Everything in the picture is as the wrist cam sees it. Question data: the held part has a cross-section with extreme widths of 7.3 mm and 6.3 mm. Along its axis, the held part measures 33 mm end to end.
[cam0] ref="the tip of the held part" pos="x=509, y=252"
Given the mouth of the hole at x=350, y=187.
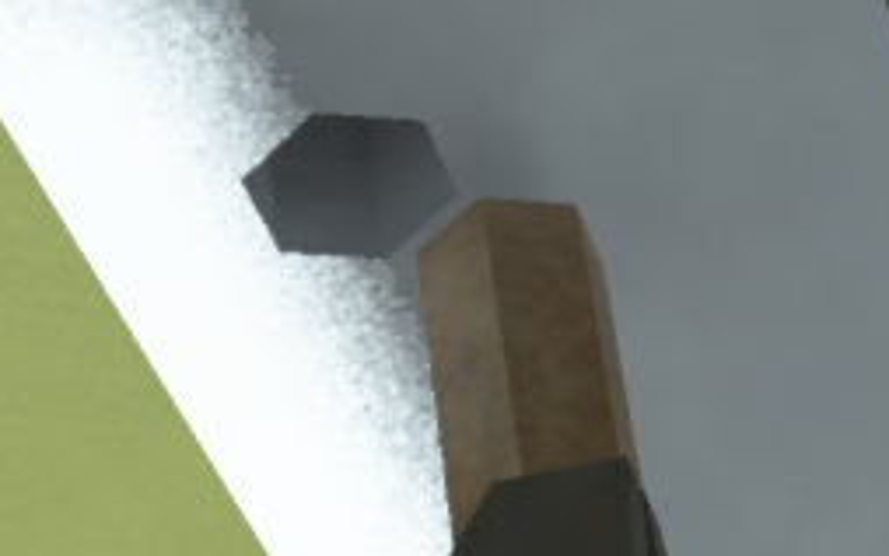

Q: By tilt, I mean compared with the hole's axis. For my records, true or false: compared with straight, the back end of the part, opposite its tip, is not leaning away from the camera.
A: False

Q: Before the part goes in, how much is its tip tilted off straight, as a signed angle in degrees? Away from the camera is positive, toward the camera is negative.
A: -2.0°

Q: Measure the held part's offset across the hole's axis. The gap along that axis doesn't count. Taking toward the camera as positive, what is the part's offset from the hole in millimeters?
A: -1 mm

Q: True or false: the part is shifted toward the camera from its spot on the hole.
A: False
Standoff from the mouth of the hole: 4 mm
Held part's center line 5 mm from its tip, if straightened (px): x=528, y=348
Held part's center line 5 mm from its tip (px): x=524, y=352

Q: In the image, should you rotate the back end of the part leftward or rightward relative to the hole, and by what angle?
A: Rightward, 1.8°
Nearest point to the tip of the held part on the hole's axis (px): x=360, y=253
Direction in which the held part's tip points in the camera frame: [-0.14, -0.74, 0.66]
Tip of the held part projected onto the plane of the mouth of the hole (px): x=496, y=187

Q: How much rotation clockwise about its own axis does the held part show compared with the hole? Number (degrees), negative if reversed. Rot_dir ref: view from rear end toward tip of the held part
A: 0.0
